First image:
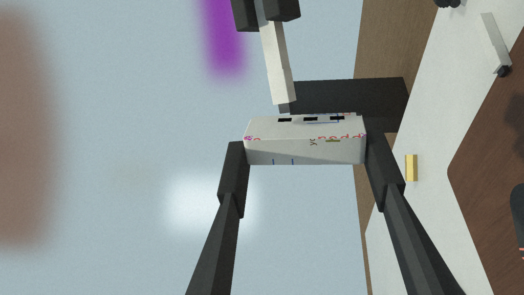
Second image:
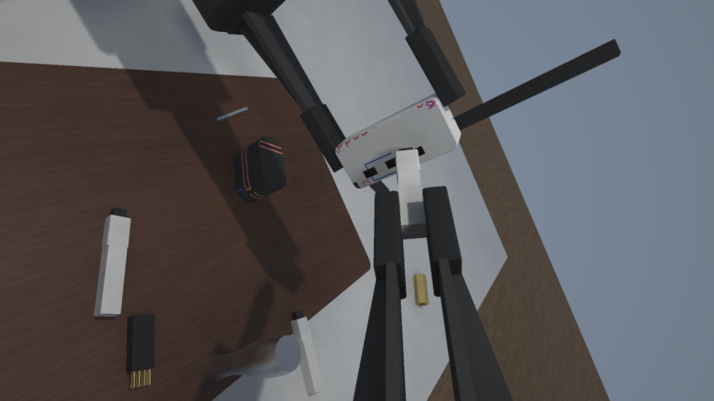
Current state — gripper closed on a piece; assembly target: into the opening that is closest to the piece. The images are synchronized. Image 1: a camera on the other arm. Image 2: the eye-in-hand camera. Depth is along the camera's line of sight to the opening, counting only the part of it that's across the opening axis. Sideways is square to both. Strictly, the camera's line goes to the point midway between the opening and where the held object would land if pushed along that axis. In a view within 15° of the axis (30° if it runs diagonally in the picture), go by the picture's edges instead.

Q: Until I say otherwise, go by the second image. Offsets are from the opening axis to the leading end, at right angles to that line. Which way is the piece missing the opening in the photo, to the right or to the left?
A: It's missing it to the left.

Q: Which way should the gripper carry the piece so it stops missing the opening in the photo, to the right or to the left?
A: It should carry it to the right.

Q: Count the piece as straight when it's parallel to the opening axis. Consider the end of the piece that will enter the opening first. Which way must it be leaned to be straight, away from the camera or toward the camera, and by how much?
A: Away from the camera, 3°

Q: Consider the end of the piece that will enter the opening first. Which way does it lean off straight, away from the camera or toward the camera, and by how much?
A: Toward the camera, 3°

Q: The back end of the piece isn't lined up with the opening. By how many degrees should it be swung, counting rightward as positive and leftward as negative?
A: -19°

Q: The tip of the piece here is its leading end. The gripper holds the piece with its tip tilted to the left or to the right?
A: The tip is tilted to the left.

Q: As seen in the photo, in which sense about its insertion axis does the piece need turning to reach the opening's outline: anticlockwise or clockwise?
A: anticlockwise

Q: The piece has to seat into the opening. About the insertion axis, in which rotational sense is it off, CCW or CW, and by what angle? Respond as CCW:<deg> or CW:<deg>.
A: CW:24
